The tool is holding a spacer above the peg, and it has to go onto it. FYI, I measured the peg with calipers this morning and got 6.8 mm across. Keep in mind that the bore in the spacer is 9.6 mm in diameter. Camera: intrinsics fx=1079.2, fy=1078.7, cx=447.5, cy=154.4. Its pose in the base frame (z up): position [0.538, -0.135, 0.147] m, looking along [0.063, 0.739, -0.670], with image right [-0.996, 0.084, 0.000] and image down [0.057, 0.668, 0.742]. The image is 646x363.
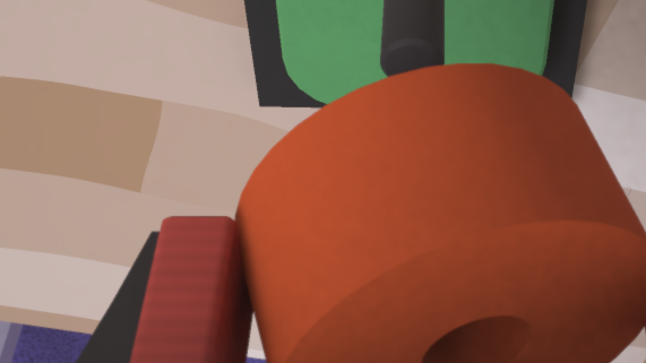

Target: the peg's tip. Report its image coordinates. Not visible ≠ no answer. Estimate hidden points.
(412, 65)

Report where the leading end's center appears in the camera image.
(416, 193)

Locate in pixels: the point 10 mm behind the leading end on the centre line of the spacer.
(450, 282)

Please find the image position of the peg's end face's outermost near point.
(412, 45)

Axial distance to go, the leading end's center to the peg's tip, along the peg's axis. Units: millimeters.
19 mm

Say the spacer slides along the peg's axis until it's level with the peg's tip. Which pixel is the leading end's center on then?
(419, 52)

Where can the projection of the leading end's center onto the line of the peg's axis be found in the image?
(407, 206)

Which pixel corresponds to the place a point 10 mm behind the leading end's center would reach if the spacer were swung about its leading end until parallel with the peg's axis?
(414, 283)

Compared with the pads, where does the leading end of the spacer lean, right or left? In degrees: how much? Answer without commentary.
left, 18°

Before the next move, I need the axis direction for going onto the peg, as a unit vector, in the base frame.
[0.00, 0.00, -1.00]

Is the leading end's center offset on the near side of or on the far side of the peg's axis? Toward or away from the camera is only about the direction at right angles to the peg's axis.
near side

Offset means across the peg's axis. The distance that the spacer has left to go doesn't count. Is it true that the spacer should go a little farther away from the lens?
Yes

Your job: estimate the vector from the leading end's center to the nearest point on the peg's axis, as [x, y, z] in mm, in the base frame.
[1.0, 1.7, 0.0]

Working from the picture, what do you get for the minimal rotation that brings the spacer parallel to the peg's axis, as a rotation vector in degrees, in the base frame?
[5, 18, 0]

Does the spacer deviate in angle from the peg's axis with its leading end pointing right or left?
left

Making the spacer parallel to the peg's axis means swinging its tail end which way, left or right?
left

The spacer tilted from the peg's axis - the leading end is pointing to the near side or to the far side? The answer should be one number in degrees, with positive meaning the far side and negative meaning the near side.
-2

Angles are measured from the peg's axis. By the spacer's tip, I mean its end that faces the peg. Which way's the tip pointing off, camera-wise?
Toward the camera.

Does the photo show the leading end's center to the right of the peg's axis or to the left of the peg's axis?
right

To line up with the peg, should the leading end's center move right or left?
left

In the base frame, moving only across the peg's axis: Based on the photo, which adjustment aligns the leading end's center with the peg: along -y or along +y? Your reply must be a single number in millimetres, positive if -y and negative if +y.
-2
